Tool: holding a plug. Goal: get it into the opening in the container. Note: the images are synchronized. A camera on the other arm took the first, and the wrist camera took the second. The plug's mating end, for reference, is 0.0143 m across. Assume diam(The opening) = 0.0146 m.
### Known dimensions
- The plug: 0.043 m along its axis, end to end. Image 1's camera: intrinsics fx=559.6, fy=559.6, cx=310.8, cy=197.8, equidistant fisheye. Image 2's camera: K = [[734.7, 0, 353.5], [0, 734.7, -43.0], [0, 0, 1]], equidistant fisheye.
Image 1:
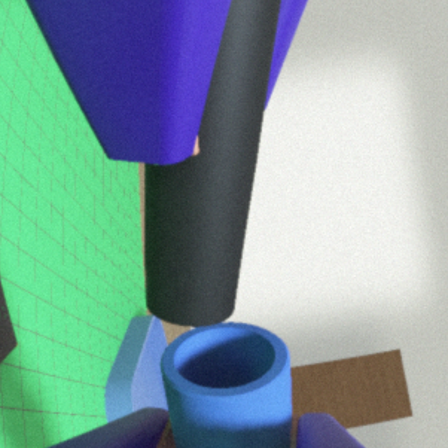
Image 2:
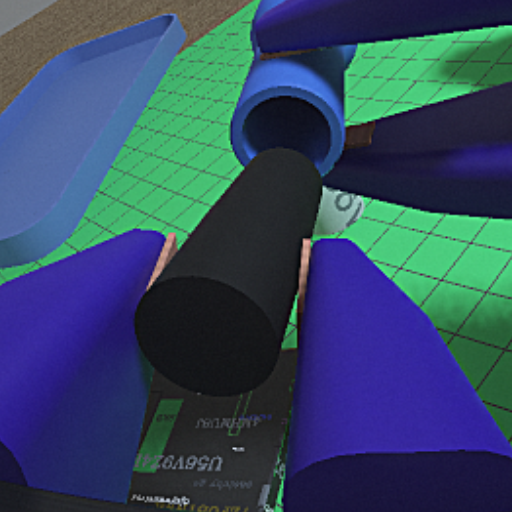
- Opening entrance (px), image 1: [224, 356]
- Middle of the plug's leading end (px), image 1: [190, 304]
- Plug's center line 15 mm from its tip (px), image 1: [197, 201]
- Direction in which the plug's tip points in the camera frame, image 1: [-0.14, 0.95, 0.28]
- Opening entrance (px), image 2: [286, 137]
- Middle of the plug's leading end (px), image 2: [282, 185]
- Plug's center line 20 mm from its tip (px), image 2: [253, 243]
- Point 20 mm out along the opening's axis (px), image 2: [275, 199]
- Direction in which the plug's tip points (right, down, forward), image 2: [0.10, -0.08, 0.99]
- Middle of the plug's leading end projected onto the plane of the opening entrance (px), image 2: [286, 162]
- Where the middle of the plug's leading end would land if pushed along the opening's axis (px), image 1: [196, 349]

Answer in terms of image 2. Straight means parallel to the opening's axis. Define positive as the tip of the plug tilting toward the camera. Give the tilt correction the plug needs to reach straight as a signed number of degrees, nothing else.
5

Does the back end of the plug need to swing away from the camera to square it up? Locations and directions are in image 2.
Yes

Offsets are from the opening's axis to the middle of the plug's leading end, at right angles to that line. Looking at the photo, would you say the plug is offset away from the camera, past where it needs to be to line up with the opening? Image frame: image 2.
Yes

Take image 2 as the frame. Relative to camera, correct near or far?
Near

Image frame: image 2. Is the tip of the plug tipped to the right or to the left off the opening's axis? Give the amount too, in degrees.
7 deg right

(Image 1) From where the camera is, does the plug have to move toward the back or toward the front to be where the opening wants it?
front

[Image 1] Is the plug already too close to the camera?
No
